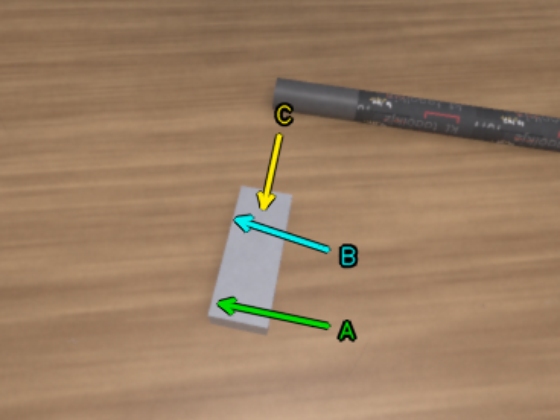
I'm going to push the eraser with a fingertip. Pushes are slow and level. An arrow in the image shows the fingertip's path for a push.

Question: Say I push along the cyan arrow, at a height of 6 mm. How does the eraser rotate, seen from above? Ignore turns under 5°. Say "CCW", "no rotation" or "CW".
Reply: CCW
